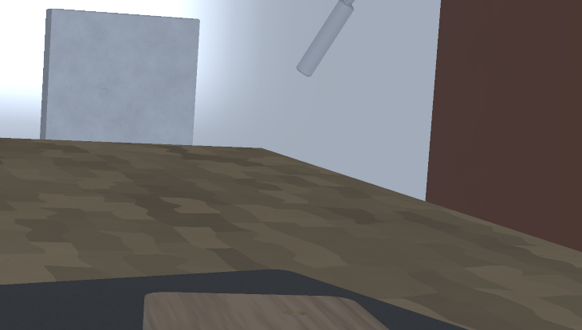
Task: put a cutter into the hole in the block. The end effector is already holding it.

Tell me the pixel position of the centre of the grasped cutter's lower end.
[302, 72]
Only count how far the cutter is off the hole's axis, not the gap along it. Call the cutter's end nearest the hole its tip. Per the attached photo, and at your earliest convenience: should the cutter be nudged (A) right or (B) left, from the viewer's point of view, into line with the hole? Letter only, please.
A
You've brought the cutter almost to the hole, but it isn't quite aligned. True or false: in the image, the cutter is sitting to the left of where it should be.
True
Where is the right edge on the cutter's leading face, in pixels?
[308, 76]
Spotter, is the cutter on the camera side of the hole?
Yes
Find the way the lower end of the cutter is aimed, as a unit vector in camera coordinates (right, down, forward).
[-0.53, 0.82, 0.22]
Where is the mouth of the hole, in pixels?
[293, 312]
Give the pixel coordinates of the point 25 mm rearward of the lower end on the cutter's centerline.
[342, 10]
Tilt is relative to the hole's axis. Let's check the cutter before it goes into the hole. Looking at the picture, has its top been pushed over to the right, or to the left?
Right
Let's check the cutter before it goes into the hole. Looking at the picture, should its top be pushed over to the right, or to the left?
Left
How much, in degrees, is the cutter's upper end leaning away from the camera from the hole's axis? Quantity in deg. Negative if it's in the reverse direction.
-9
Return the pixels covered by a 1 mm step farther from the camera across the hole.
0.6
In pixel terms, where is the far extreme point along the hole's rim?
[294, 310]
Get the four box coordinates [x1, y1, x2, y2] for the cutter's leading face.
[296, 68, 308, 76]
